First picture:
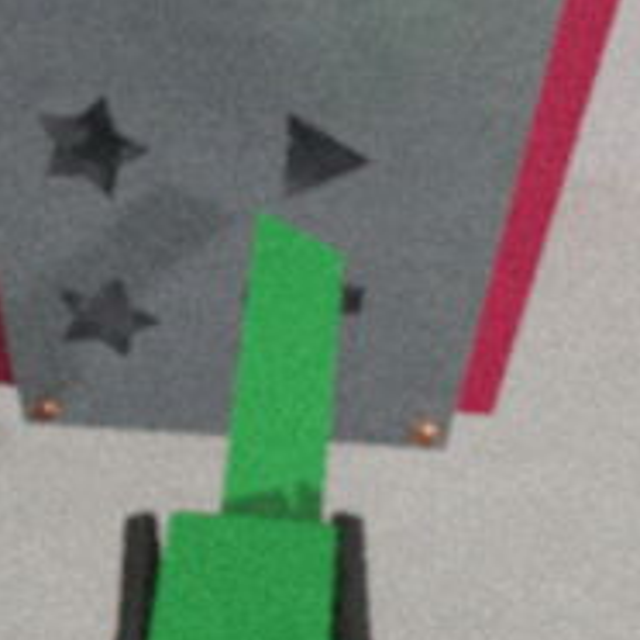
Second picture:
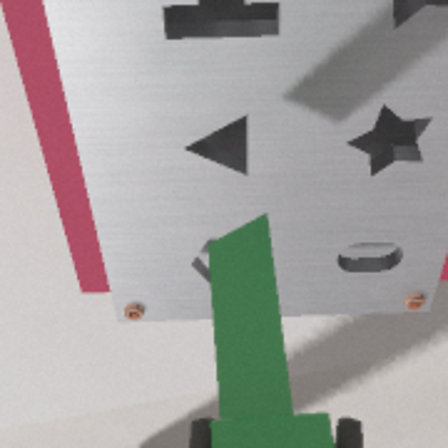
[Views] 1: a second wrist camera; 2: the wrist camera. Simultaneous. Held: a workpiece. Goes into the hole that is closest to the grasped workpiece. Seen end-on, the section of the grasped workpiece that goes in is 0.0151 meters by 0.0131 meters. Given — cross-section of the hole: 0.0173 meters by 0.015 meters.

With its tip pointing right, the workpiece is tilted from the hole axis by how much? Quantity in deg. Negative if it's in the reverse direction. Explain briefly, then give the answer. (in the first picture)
Tip at (286, 246)
50 mm back along its center line: (256, 521)
If it were straight, that would be at (269, 505)
The difference has a component of 12.9 px left
At about 7.66 px/mm, that's 12.9 / 7.66 = 1.7 mm
Its tail end leans asin(1.7 / 50) = 2° that way, so its tip points right
Answer: 2

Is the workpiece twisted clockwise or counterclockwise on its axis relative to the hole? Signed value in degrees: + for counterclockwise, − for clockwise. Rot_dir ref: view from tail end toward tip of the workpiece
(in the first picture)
1

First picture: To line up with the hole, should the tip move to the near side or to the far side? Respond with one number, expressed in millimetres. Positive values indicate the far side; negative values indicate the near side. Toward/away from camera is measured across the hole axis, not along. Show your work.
The first picture: tip at (286, 246), hole at (314, 159)
The second picture: tip at (247, 239), hole at (226, 147)
Let g be the gap along the axis, d the offset away from the first picture's camera, and s the offset to the right in the first picture
s ≈ -3.7 mm
In the first picture it looks 12.6 mm out along the axis: 0.58 g + 0.81 d + 0.01 s = 12.6
In the second picture it looks 18.9 mm out along the axis: 0.64 g - 0.77 d + 0.01 s = 18.9
Solving: g = 26.0 mm, d = -3.0 mm
Answer: 3.0

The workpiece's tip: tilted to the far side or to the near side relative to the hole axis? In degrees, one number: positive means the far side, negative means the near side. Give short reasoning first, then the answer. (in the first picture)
If it were straight, the workpiece would be seen about 39° from end-on
It's seen about 44° from end-on
Its tail end leans 44 - 39 = 5° to the far side, so its tip points to the near side
Answer: -5

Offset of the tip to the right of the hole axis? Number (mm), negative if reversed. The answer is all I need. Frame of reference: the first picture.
-3.7
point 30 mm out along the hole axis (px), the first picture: (308, 281)
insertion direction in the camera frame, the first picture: [0.09, -0.83, 0.55]
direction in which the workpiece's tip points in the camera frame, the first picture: [0.12, -0.87, 0.48]
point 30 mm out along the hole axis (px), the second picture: (230, 243)
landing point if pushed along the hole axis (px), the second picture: (242, 157)
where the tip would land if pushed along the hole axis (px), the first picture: (293, 142)
